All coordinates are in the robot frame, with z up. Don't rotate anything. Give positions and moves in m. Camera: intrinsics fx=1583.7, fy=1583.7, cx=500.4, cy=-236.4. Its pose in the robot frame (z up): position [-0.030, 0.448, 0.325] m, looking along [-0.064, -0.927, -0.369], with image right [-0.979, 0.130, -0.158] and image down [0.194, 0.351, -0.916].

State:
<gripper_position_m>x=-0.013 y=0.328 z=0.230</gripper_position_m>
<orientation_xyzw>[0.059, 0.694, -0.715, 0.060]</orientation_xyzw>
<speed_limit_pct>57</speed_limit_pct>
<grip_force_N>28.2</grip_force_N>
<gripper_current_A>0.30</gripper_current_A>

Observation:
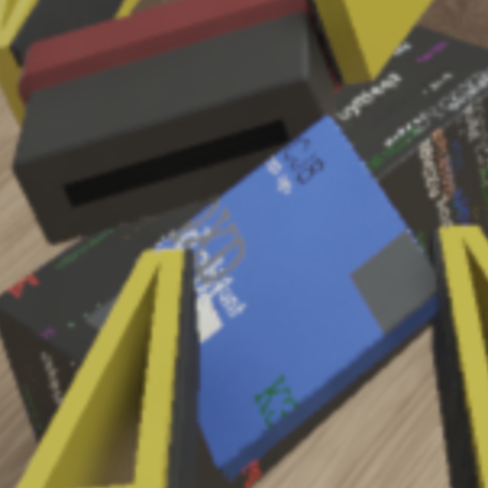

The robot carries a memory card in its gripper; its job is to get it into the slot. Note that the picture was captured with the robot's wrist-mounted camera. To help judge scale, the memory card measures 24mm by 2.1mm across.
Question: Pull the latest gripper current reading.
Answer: 0.30 A
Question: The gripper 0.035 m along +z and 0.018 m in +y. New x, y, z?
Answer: x=-0.013 y=0.346 z=0.265
